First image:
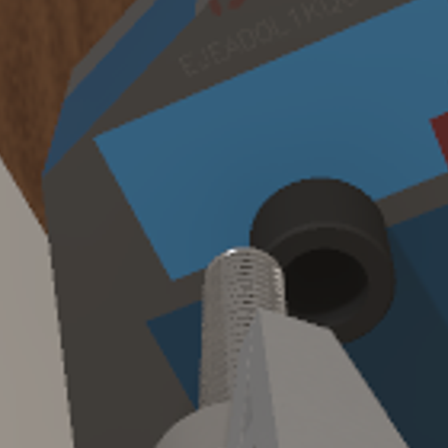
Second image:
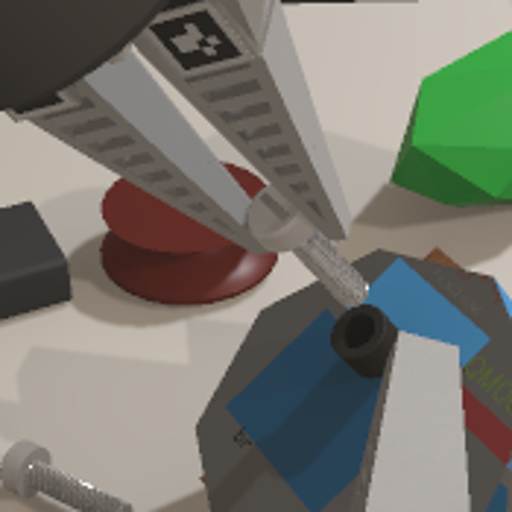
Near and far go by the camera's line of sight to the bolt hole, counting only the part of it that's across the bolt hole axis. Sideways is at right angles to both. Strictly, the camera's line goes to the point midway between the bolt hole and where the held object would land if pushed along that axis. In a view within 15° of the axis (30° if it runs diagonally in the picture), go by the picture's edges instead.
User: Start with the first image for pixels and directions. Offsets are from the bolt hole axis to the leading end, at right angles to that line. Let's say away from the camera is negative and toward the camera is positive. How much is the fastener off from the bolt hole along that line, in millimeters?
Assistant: +3.2 mm

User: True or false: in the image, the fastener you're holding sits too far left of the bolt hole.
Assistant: True

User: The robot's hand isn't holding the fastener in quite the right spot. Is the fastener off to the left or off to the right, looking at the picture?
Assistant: It's off to the left.

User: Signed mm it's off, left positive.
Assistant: 7.8 mm
